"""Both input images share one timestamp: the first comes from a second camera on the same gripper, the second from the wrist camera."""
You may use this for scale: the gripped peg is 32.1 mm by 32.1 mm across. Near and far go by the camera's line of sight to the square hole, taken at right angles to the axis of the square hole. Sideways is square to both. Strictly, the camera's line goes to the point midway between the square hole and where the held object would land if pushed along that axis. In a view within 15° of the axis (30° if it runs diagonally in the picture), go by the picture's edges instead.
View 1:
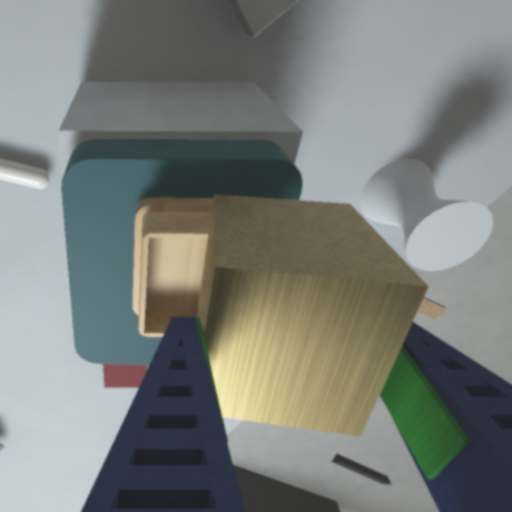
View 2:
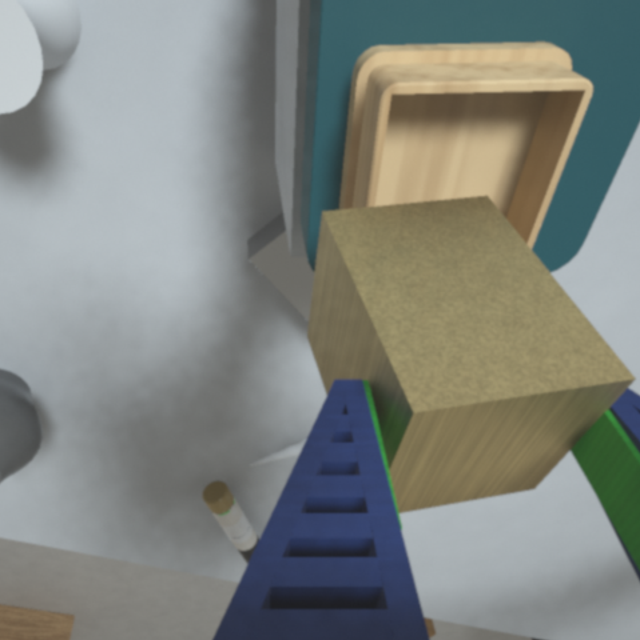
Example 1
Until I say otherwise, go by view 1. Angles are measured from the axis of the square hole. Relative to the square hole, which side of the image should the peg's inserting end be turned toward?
Left
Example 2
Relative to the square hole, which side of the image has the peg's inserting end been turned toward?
Right
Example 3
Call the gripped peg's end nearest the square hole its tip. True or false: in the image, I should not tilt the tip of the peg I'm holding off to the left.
False
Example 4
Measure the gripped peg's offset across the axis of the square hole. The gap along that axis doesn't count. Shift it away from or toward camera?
Away
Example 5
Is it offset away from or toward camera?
Toward
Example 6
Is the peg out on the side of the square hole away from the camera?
No
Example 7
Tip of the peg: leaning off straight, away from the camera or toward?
Away
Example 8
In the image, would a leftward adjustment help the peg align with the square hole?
Yes
